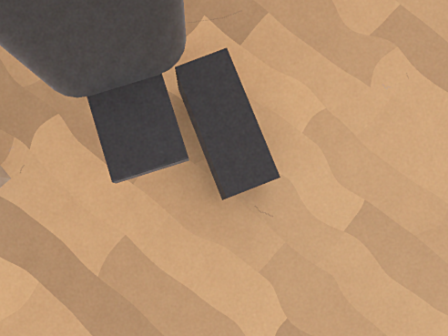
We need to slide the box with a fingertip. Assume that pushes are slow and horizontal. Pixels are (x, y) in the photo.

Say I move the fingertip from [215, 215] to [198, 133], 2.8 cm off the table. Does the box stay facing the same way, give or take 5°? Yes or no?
Yes
